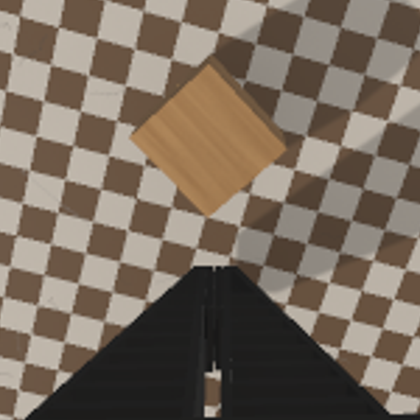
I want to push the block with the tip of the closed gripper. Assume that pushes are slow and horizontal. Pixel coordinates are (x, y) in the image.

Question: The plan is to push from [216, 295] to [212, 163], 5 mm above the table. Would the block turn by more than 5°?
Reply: No
